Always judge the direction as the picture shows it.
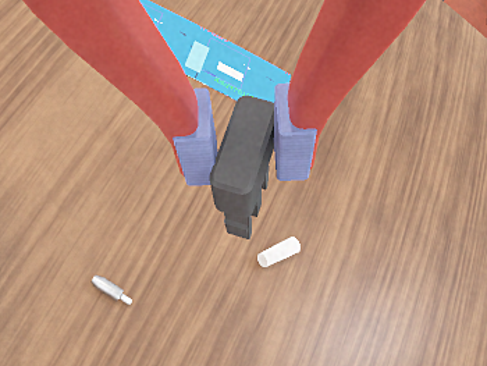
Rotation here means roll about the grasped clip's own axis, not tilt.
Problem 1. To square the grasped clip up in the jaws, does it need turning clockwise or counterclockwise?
counterclockwise
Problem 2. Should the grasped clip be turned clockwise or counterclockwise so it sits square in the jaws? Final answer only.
counterclockwise
